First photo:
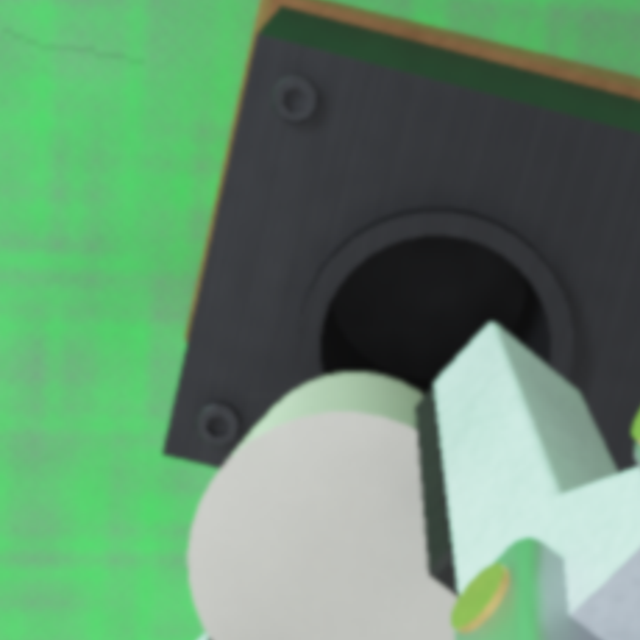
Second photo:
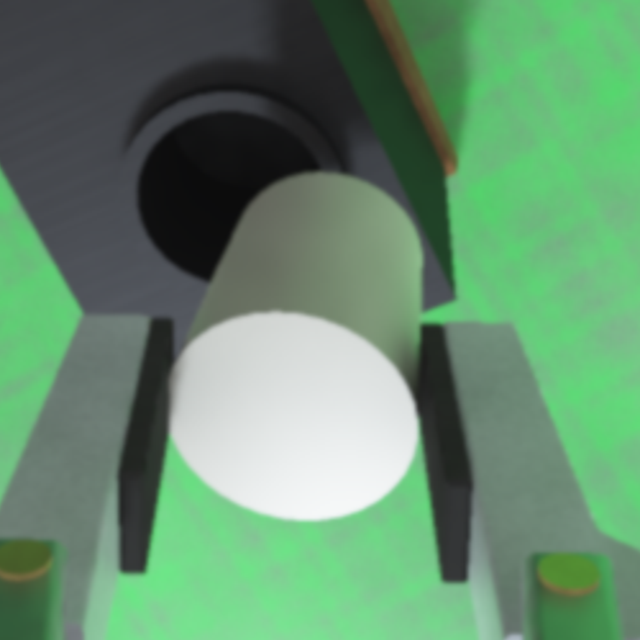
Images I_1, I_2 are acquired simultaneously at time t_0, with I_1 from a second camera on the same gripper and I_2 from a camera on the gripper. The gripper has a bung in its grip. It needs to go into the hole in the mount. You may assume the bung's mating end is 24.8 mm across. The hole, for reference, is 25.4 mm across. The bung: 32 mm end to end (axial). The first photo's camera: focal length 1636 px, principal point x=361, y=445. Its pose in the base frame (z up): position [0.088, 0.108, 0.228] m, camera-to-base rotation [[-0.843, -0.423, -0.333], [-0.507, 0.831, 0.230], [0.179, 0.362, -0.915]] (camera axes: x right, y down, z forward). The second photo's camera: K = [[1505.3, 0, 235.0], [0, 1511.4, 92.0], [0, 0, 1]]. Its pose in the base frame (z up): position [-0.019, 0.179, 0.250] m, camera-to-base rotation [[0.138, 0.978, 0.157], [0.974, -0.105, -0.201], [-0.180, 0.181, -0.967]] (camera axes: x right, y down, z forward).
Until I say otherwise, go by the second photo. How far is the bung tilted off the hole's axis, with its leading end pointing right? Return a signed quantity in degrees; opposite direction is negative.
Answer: 4.1

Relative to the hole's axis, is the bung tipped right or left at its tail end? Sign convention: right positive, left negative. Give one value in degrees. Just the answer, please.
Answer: -4.1

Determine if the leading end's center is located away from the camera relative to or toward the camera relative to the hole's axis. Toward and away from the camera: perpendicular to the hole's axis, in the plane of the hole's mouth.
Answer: toward

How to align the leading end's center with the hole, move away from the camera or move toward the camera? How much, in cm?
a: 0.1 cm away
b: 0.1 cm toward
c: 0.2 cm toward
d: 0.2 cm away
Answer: d

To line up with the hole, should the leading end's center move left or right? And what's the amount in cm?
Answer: left, 1.3 cm

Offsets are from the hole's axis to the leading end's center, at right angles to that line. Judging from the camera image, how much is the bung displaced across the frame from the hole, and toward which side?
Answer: 13 mm toward the right

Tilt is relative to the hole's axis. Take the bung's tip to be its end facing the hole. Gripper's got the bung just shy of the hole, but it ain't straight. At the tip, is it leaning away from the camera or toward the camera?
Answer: Toward

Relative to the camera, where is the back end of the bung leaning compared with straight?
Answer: Away from the camera
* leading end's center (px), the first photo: x=355, y=481
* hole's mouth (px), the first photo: x=435, y=349
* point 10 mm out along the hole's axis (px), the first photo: x=438, y=375
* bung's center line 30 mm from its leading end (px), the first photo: x=344, y=559
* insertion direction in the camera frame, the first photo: [0.01, -0.32, 0.95]
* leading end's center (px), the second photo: x=328, y=254
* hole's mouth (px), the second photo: x=231, y=200
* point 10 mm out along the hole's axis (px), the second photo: x=223, y=234
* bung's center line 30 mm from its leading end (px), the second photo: x=291, y=409
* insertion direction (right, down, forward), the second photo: [0.10, -0.36, 0.93]
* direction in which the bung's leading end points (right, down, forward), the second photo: [0.18, -0.44, 0.88]
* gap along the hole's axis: 1.4 cm
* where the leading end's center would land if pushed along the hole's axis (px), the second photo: x=332, y=204
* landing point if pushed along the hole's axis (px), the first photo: x=357, y=436
